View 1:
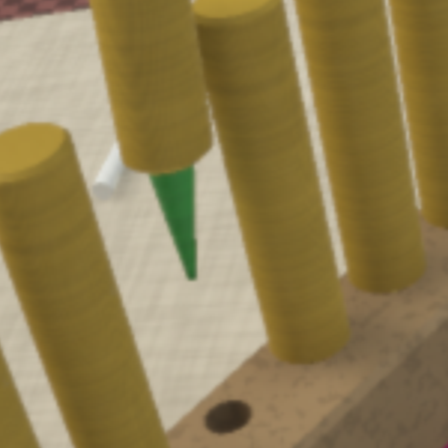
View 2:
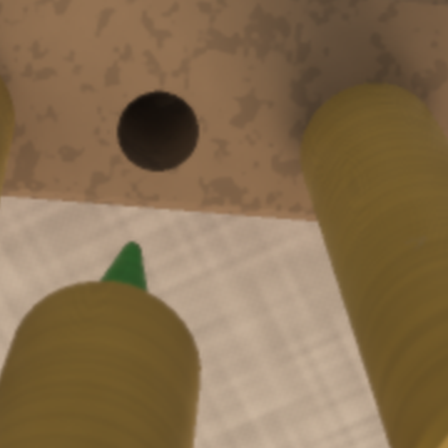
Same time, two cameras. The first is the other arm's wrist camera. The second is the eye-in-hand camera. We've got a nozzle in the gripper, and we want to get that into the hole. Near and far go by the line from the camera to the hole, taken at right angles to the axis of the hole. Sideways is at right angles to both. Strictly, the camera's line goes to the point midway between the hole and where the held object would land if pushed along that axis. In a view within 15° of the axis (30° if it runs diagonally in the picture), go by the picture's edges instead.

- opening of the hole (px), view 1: [228, 416]
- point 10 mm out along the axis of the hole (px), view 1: [216, 377]
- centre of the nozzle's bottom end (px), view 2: [132, 250]
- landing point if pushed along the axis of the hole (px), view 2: [130, 153]
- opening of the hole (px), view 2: [158, 132]
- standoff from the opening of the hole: 31 mm
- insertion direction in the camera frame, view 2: [0.00, -0.50, 0.86]
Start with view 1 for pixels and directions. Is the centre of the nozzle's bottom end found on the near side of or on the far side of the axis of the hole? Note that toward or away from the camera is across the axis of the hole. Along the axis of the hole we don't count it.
far side
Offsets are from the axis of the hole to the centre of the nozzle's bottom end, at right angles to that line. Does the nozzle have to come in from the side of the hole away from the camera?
Yes
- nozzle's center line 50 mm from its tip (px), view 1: [145, 31]
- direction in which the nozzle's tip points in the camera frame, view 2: [0.09, -0.51, 0.86]
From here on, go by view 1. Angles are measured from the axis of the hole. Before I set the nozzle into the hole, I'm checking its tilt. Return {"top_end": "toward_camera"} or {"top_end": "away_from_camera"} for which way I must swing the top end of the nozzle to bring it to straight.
{"top_end": "toward_camera"}
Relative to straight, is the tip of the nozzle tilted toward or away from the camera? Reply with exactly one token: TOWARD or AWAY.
TOWARD
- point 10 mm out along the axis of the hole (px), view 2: [159, 159]
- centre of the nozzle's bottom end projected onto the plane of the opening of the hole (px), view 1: [227, 403]
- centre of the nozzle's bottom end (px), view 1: [192, 278]
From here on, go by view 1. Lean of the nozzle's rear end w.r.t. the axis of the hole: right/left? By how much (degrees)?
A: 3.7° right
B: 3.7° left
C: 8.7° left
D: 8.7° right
A
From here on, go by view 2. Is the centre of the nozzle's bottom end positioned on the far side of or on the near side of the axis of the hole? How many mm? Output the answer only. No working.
far side, 2 mm
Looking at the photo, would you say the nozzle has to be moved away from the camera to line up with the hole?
No
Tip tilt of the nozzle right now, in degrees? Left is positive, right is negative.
-5.4°
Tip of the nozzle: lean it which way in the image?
Left
